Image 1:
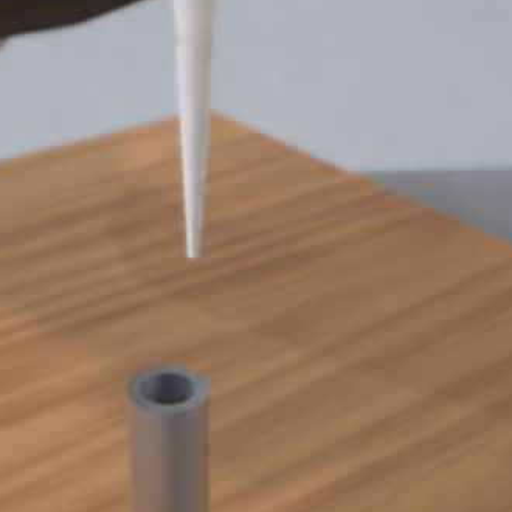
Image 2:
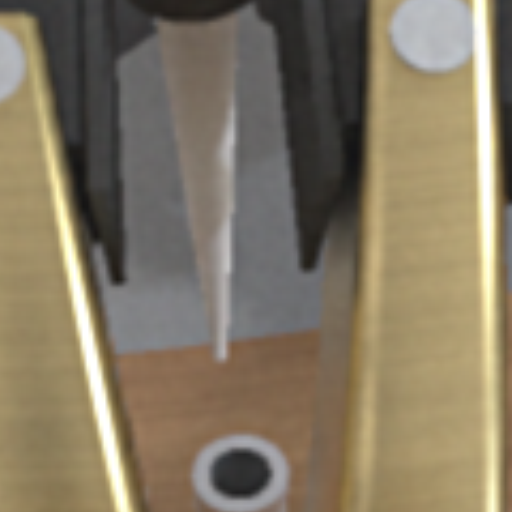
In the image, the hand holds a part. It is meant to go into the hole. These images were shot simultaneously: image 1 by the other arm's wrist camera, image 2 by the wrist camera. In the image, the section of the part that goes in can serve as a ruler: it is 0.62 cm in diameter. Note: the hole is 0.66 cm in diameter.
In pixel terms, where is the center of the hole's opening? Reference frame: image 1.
(168, 388)
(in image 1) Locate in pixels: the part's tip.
(193, 255)
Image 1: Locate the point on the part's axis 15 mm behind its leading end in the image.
(194, 126)
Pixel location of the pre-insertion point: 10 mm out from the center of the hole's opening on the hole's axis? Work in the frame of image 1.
(166, 314)
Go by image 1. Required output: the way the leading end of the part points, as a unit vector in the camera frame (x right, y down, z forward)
[0.02, 0.93, 0.38]
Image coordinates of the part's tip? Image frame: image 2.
(219, 356)
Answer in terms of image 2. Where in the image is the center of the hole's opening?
(240, 473)
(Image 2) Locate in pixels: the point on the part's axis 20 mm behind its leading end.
(211, 229)
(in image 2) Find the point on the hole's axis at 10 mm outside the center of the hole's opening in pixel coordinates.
(239, 427)
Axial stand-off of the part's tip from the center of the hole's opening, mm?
18 mm
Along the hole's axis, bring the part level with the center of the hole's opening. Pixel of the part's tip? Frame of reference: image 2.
(222, 448)
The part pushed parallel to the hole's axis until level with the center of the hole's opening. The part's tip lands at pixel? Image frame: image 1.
(195, 398)
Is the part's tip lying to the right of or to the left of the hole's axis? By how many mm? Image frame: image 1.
3 mm right
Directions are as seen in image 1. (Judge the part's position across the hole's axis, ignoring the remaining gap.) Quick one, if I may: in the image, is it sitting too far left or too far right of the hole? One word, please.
right
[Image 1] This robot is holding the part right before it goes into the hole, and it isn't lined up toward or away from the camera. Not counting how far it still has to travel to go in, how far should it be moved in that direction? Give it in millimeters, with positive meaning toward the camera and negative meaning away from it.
-2 mm
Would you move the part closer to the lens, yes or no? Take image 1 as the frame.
No
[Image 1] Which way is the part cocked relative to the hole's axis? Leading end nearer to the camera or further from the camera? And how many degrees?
0°
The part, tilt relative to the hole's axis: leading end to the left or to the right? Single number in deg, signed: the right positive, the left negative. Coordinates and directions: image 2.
1
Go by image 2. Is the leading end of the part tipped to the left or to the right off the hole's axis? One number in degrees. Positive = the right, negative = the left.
1
